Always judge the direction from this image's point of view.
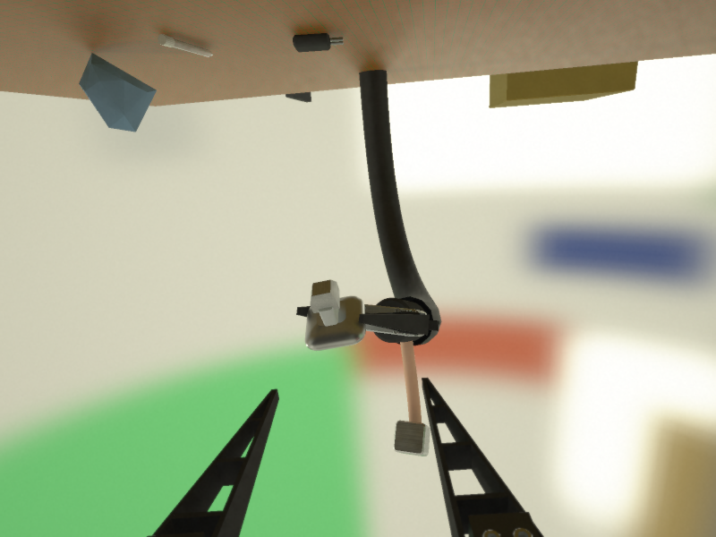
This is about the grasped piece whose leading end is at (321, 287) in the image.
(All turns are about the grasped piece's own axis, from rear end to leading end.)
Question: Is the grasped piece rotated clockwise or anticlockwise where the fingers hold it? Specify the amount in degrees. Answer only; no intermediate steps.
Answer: anticlockwise, 22°
